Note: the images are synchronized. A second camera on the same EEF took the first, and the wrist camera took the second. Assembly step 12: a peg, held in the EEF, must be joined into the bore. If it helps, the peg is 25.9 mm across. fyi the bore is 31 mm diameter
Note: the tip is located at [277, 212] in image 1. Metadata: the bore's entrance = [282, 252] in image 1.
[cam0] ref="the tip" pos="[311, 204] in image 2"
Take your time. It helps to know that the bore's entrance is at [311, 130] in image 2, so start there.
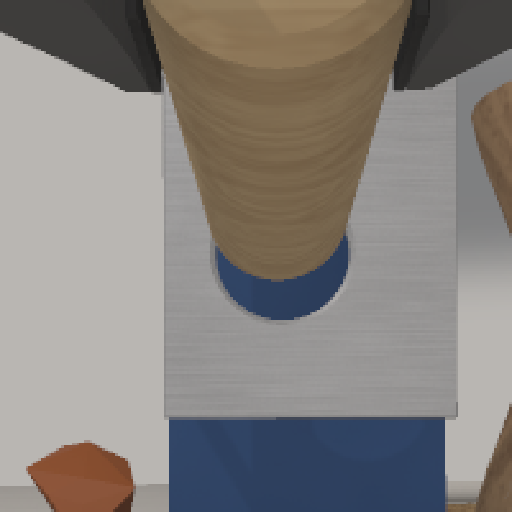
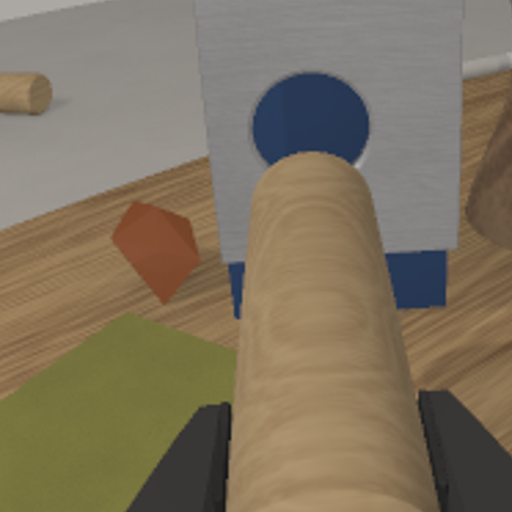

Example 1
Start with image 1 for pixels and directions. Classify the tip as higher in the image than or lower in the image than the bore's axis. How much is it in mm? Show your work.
Tip at [277, 212], bore at [282, 252]
Gap along the axis ≈ 42.1 mm
Pushed straight in, it lands at [277, 259]
Its miss has a component of 7.4 px toward the bottom of the picture
Scale that way ≈ 4.37 px/mm
Offset = 7.4 / 4.37 = 1.7 mm
Answer: Lower, 1.7 mm
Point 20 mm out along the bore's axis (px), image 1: [282, 231]
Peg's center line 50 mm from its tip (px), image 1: [277, 116]
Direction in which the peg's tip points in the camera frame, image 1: [0.02, 0.01, 1.00]
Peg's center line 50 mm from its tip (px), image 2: [320, 335]
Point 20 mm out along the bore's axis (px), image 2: [313, 159]
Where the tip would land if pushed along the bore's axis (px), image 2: [307, 137]

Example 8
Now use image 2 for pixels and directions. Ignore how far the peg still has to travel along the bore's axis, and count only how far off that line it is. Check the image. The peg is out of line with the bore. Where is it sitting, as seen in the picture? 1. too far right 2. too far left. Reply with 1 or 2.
2
